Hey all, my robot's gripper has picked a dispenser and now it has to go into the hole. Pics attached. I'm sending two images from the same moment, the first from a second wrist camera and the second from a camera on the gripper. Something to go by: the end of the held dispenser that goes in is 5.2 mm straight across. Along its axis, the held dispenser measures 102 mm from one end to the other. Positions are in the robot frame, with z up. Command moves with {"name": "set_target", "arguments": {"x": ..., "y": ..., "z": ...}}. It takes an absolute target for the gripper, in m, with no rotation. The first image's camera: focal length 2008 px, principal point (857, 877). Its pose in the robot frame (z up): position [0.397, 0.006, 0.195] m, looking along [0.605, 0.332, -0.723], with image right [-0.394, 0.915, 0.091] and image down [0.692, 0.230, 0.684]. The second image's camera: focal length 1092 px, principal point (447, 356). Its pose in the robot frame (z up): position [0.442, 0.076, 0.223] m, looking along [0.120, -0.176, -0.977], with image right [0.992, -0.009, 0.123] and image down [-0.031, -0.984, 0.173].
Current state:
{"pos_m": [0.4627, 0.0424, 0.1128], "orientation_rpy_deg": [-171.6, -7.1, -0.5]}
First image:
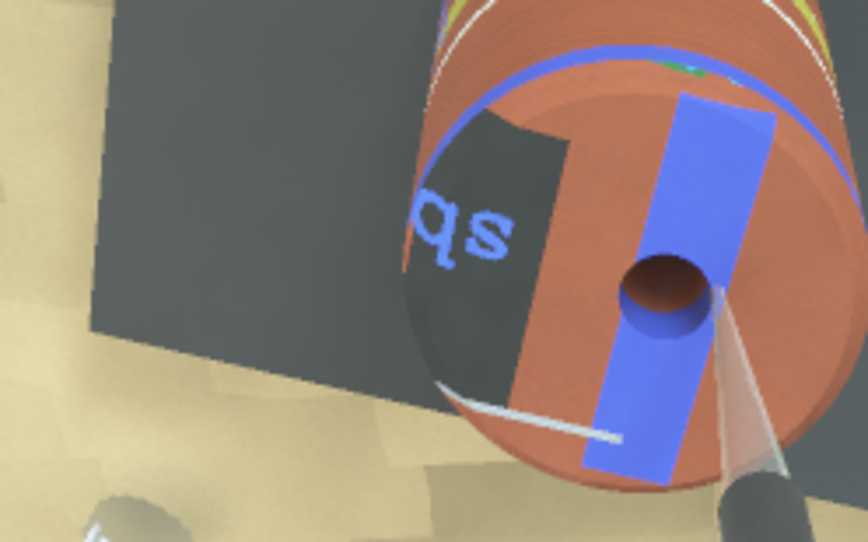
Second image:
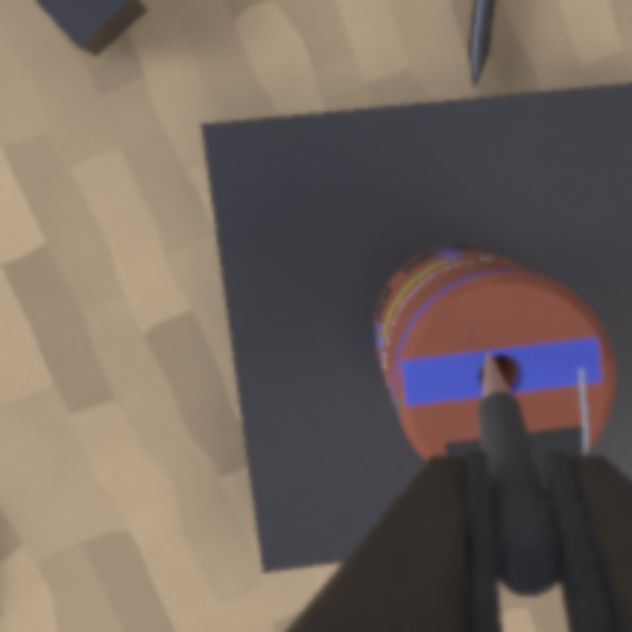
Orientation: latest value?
[-171.6, -7.1, -0.5]
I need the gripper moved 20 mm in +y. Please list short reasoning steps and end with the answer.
Now at [0.4627, 0.0424, 0.1128]
Move by [0.0000, 0.0200, 0.0000]
x: 0.4627 + 0.0000 = 0.4627
y: 0.0424 + 0.0200 = 0.0624
z: 0.1128 + 0.0000 = 0.1128
Final answer: {"name": "set_target", "arguments": {"x": 0.4627, "y": 0.0624, "z": 0.1128}}
